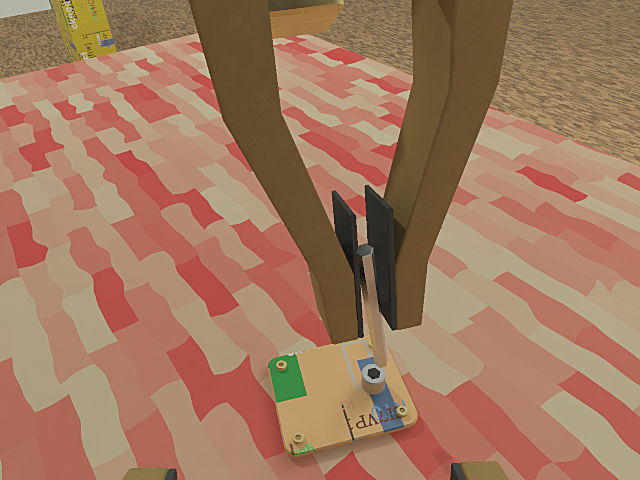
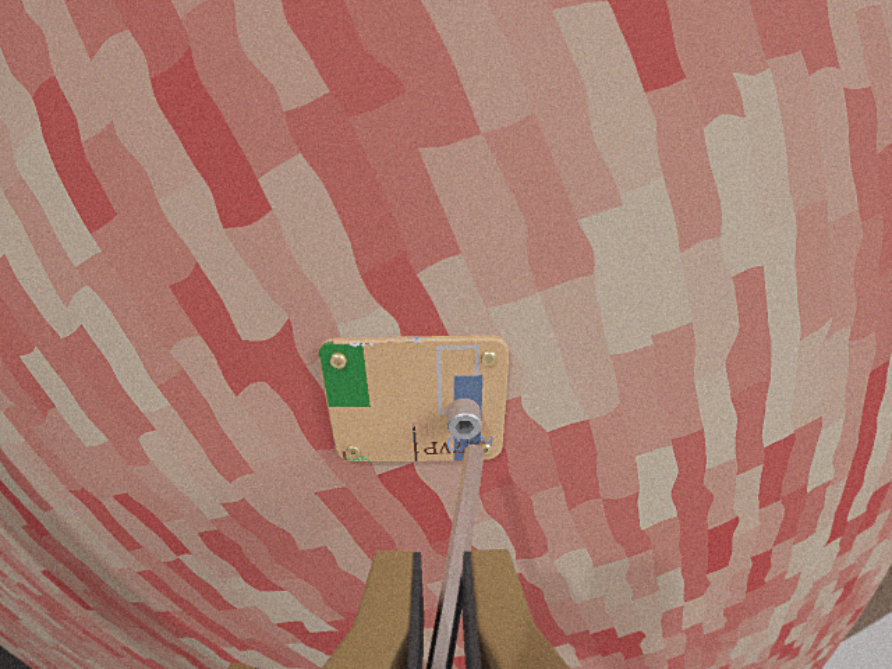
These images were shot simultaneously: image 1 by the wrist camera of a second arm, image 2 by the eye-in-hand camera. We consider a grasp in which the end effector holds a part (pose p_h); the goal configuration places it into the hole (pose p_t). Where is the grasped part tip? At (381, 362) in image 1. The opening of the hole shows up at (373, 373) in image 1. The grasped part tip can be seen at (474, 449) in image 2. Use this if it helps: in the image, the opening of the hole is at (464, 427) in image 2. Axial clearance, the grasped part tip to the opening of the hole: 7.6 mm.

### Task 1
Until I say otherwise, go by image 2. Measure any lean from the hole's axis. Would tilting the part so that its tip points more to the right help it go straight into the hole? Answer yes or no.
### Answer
no
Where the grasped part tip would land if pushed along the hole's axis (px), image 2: (473, 430)
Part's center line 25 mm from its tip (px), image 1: (376, 329)
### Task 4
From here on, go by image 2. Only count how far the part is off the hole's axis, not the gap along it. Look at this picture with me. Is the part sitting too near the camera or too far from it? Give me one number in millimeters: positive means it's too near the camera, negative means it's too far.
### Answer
-1 mm
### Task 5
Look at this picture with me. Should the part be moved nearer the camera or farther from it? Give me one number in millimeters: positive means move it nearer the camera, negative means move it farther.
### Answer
+1 mm
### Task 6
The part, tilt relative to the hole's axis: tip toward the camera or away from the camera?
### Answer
Toward
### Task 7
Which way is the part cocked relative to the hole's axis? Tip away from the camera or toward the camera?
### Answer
Toward
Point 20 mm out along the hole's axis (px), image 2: (468, 481)
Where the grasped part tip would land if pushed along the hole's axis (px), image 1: (380, 374)
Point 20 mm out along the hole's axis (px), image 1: (375, 340)
